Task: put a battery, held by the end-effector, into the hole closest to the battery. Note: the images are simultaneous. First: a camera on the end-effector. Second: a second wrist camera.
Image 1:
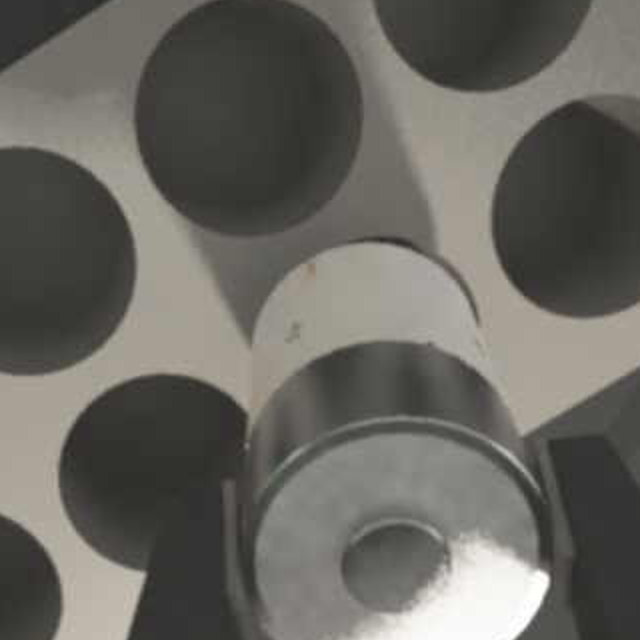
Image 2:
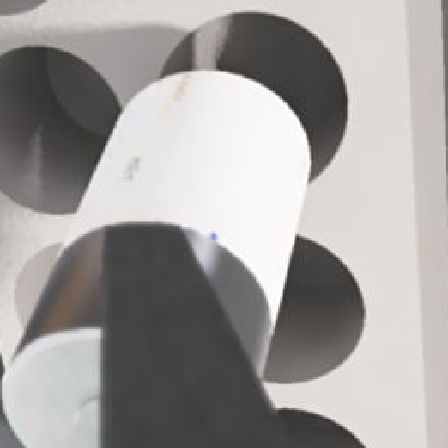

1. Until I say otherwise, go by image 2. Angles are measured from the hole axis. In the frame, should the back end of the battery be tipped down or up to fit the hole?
up

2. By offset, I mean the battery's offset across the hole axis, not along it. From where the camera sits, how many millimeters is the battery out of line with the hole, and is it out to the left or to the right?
2.9 mm, to the left

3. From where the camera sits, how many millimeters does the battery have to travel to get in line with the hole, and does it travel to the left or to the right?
2.9 mm, to the right

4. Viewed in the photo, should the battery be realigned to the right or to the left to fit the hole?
Right

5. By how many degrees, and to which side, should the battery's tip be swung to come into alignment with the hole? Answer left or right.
6 degrees, right

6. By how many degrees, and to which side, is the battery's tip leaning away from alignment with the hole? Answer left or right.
6 degrees, left

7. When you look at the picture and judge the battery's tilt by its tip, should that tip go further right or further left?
The tip should go further right.

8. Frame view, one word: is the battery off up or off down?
down
